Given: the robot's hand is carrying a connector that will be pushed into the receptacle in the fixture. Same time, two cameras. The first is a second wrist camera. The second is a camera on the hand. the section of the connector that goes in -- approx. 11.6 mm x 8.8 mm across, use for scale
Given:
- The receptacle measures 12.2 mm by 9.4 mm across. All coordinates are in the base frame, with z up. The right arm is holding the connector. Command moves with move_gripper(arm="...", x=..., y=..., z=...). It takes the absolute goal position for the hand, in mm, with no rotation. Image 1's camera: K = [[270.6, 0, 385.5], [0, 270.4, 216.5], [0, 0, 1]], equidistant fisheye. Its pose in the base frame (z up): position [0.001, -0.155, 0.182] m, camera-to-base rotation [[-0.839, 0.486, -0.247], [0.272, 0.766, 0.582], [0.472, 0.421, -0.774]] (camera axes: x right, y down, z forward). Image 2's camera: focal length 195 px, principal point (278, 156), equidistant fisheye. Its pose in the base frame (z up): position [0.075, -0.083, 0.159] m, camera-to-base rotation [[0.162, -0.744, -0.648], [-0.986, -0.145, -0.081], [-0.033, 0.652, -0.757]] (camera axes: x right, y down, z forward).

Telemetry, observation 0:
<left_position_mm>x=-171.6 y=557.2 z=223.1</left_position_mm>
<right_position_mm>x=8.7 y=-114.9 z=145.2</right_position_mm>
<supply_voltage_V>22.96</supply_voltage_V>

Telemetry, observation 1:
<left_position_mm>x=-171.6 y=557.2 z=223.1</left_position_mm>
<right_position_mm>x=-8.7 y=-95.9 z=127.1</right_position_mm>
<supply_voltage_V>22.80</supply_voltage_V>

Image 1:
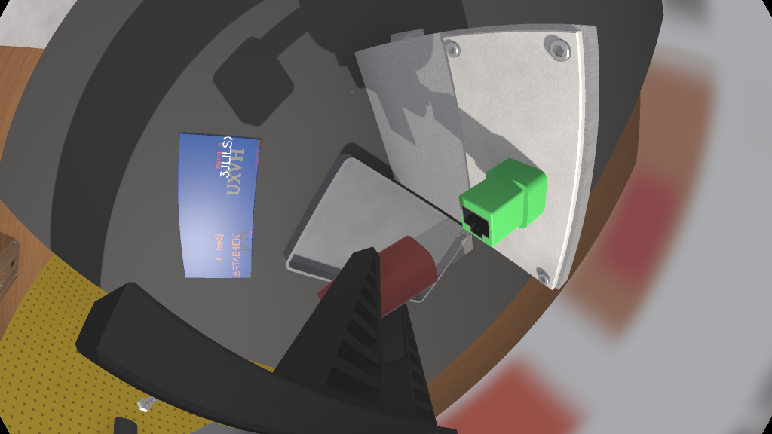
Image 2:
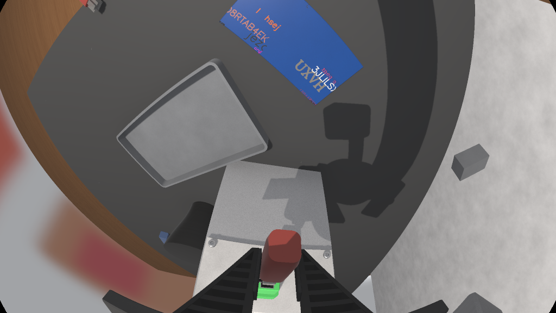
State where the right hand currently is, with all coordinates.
x=-8.7 y=-95.9 z=127.1
